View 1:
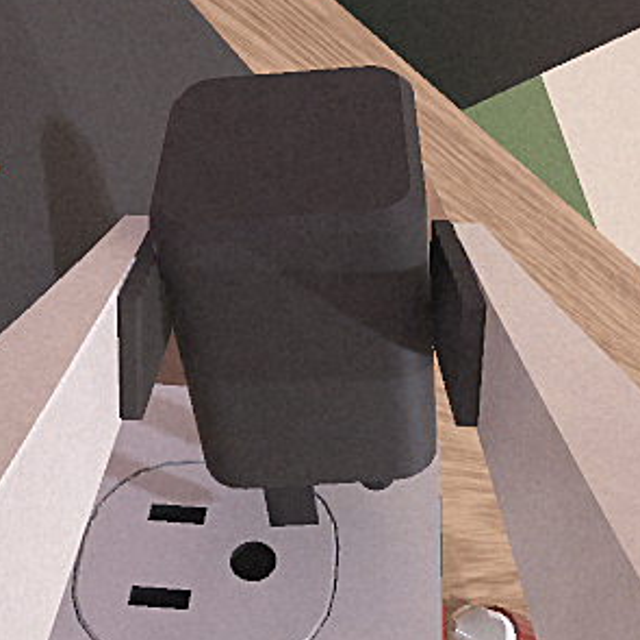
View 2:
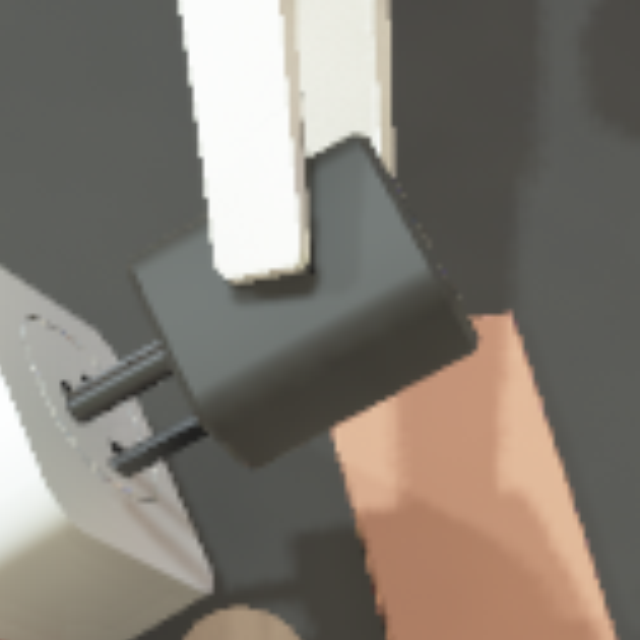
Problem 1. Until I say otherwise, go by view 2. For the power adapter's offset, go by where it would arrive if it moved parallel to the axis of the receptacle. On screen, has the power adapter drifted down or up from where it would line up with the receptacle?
Down
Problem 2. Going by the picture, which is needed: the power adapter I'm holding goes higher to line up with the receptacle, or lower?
higher
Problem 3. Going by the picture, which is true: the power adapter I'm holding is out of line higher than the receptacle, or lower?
lower
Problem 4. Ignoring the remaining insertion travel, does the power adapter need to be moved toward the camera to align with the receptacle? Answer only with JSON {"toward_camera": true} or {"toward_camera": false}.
{"toward_camera": false}
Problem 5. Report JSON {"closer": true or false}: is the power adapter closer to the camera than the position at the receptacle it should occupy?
{"closer": true}
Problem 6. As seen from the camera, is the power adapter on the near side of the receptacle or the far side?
near
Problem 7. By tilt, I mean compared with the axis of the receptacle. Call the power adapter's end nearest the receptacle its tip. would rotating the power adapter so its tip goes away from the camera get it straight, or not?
yes
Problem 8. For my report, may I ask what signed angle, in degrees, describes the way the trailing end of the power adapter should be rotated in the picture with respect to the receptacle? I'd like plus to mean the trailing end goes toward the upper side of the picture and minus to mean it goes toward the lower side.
+3°
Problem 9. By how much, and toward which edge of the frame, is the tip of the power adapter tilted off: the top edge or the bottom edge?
3° toward the top edge
